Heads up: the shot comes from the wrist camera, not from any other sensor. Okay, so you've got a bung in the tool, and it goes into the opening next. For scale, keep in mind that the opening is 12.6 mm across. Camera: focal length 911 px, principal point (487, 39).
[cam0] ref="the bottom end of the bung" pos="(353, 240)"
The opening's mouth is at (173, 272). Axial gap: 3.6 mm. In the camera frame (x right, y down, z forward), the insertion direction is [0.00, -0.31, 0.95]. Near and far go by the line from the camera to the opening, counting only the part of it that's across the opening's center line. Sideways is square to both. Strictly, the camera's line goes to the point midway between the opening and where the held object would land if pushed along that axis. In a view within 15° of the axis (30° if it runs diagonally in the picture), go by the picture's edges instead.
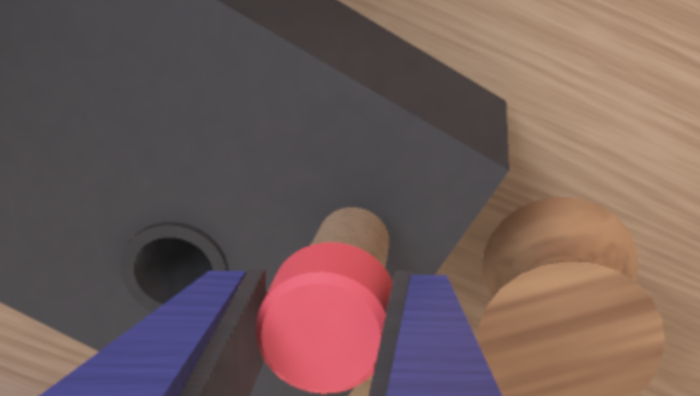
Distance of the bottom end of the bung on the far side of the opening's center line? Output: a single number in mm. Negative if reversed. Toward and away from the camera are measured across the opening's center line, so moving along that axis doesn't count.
-19.6

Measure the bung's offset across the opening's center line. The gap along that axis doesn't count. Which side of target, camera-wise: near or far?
Near.

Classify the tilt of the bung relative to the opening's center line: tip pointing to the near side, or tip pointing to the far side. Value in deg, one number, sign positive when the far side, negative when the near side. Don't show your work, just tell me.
4.7

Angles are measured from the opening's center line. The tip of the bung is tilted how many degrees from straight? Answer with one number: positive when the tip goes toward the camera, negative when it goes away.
-4.7°

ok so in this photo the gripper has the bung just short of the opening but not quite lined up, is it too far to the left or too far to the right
too far to the right

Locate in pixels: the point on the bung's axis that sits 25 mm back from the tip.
(324, 328)

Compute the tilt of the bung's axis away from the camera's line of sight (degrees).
26.6°

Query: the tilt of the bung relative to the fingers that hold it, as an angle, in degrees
0.0°

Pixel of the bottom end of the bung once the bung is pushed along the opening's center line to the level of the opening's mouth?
(356, 228)

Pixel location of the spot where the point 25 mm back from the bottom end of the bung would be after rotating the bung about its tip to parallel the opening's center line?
(324, 343)
